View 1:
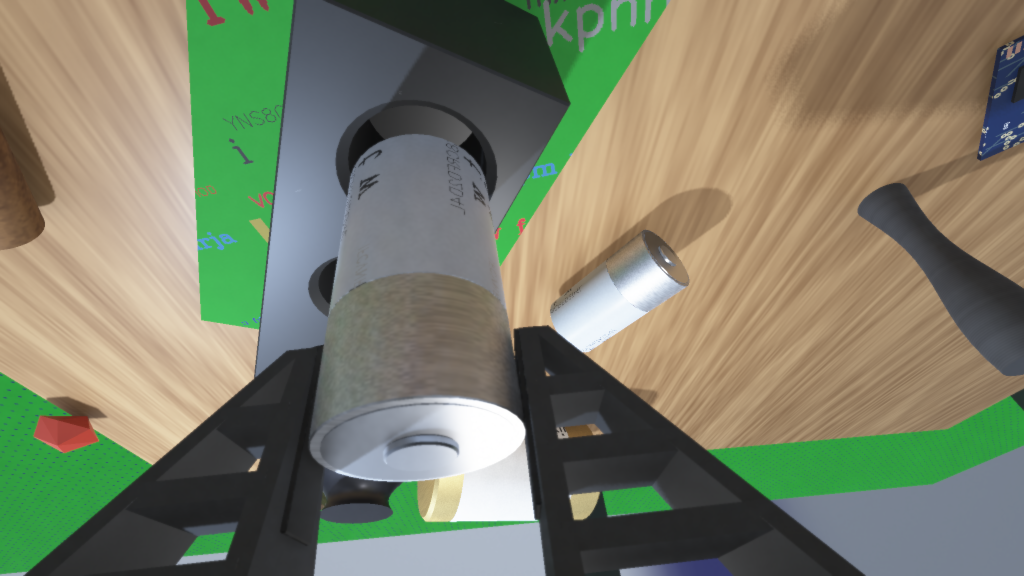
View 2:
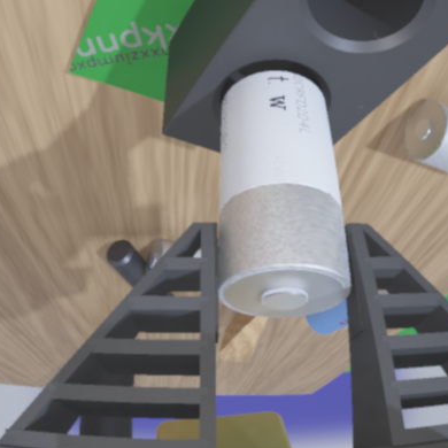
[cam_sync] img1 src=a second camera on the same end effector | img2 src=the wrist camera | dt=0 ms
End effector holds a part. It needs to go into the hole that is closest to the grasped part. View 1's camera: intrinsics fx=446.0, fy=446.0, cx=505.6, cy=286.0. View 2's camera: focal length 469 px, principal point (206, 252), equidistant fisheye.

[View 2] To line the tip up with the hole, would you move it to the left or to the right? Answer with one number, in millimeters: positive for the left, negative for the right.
0
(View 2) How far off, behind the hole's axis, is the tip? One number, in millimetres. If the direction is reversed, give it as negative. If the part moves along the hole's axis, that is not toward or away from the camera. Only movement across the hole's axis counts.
-2
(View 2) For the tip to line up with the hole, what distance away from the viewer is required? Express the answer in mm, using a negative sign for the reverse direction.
2
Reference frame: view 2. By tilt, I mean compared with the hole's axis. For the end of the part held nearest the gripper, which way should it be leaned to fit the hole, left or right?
right
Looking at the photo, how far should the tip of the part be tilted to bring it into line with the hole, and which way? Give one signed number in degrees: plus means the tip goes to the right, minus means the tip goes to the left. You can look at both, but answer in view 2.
-1.8°
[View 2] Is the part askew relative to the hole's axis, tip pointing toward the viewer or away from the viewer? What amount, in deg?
Away, 1.0°
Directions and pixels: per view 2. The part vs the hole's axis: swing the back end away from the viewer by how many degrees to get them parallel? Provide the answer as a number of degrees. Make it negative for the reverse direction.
1.0
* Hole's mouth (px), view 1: (418, 176)
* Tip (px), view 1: (420, 193)
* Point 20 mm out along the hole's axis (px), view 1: (414, 247)
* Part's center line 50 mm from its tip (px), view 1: (422, 448)
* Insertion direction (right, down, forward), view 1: [-0.09, -0.75, 0.65]
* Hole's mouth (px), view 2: (272, 105)
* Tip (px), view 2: (273, 109)
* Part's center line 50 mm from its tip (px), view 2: (284, 295)
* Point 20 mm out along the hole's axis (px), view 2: (279, 165)
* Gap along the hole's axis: 3 mm
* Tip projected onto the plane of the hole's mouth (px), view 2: (272, 100)
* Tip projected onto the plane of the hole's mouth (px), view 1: (420, 183)
